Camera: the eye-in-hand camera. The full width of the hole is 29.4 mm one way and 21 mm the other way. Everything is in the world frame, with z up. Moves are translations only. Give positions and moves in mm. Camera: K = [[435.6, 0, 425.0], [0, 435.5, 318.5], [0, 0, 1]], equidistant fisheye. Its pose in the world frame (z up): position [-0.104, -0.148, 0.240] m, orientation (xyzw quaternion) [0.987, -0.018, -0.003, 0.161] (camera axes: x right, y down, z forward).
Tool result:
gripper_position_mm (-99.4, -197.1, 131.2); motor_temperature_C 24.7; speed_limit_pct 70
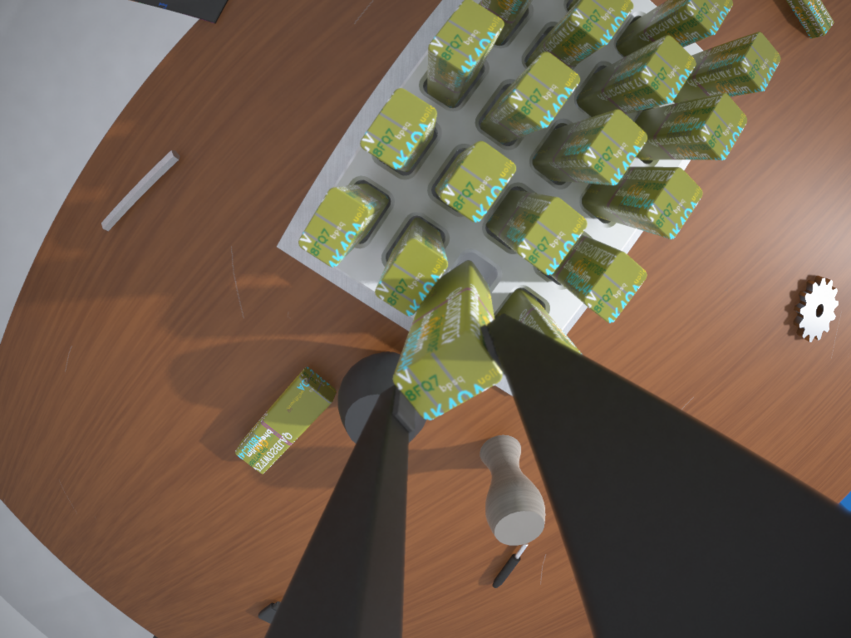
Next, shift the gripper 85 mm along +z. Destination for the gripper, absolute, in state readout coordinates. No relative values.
(-99.4, -197.1, 216.2)
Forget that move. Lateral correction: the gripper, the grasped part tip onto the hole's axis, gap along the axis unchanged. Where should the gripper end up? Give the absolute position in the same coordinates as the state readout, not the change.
(-91.0, -203.4, 131.2)
